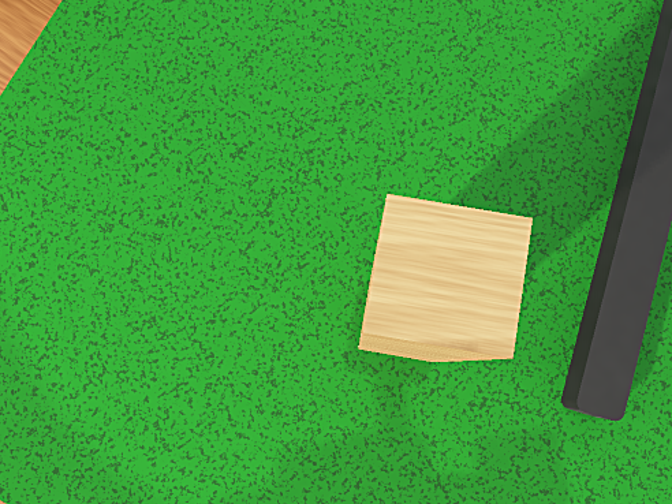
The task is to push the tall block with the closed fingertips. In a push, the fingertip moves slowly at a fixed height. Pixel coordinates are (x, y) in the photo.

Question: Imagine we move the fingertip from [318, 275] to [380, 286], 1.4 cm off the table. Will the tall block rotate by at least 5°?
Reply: Yes.
